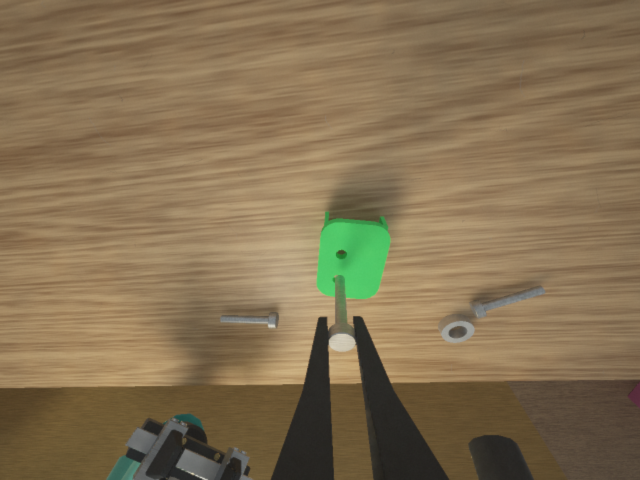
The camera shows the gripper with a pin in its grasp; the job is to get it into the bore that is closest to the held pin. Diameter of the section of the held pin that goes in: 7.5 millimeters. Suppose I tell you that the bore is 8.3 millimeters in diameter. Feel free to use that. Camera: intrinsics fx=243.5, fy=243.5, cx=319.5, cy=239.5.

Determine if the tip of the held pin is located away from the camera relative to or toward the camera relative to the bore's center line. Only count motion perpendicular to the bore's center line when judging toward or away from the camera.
toward
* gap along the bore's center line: 0.0074 m
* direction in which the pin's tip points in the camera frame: [0.05, -0.48, 0.87]
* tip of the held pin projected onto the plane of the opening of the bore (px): [339, 273]
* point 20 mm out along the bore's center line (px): [338, 296]
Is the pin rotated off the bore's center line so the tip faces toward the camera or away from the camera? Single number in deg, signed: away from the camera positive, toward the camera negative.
0
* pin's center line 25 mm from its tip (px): [340, 302]
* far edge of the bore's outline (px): [338, 283]
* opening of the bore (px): [337, 279]
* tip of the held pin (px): [339, 278]
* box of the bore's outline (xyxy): [332, 275, 343, 283]
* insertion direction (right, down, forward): [0.05, -0.48, 0.87]
